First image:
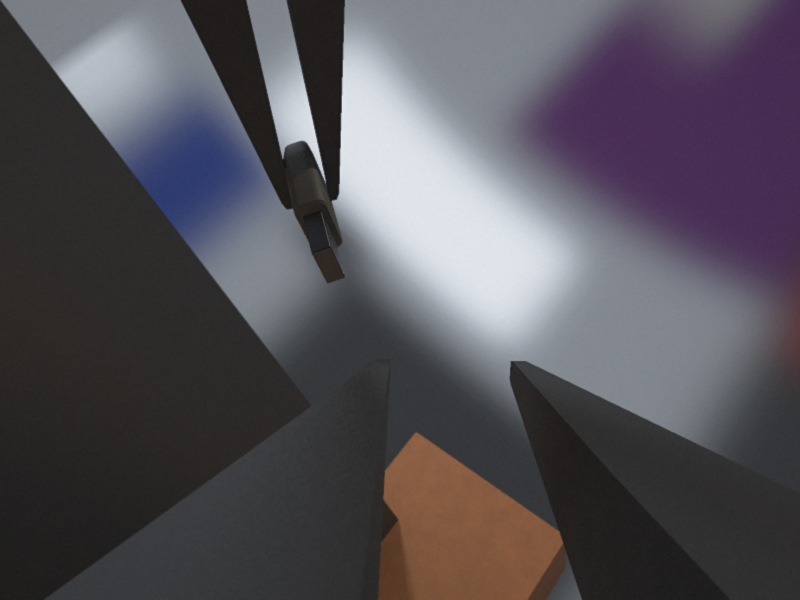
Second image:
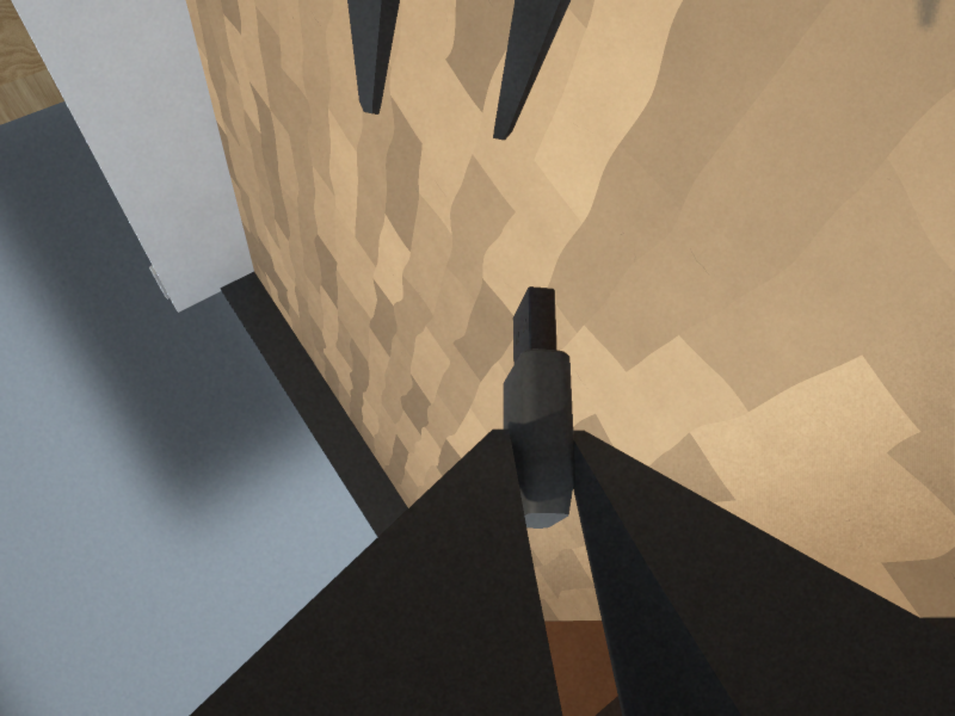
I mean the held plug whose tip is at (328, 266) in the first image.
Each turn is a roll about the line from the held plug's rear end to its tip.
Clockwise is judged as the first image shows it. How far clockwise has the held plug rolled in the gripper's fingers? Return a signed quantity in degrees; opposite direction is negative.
-10
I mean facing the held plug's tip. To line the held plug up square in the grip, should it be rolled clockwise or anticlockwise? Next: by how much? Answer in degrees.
10° clockwise
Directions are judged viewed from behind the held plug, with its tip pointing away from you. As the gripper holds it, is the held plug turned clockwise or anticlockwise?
clockwise
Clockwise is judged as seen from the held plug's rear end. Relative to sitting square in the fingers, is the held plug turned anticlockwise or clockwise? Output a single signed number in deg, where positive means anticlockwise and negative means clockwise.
-10
